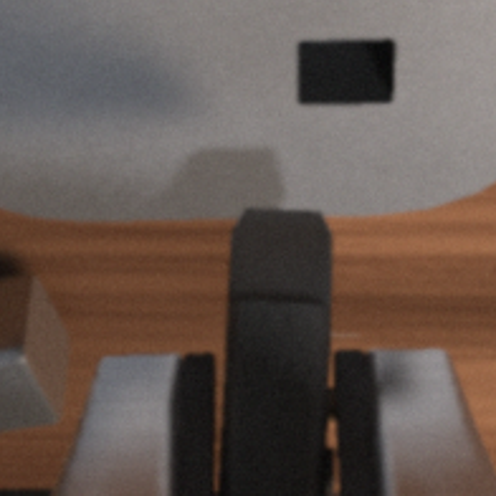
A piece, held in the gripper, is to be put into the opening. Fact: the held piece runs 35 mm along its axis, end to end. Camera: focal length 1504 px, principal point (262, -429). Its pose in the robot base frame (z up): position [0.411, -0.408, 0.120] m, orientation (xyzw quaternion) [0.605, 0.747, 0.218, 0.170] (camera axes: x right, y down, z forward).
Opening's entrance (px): (346, 72)
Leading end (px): (283, 219)
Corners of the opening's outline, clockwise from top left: (297, 40), (396, 38), (393, 103), (297, 105)
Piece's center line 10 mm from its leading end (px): (278, 362)
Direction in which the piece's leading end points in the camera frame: [0.05, -0.79, 0.61]

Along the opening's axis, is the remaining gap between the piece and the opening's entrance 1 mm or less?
No
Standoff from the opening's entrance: 9 mm
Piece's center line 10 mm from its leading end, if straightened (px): (286, 344)
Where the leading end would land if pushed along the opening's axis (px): (281, 118)

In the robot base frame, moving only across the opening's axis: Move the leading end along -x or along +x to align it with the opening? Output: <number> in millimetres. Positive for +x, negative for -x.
-7

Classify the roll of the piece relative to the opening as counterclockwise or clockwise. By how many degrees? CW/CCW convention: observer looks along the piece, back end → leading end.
0°

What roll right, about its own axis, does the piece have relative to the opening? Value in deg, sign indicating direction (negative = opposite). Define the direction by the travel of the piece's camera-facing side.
0

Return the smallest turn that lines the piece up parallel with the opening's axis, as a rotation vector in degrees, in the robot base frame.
[1, -21, 0]

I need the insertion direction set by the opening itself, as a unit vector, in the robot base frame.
[0.00, 0.00, -1.00]

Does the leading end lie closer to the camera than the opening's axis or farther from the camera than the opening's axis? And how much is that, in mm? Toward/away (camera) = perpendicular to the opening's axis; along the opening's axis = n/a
5 mm farther

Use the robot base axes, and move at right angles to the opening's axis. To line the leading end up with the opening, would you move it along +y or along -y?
+y

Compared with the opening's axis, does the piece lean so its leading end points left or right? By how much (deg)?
4° right

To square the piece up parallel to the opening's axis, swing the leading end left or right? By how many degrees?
4° left

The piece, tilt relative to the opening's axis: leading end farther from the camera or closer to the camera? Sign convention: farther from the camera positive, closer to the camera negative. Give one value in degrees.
-20
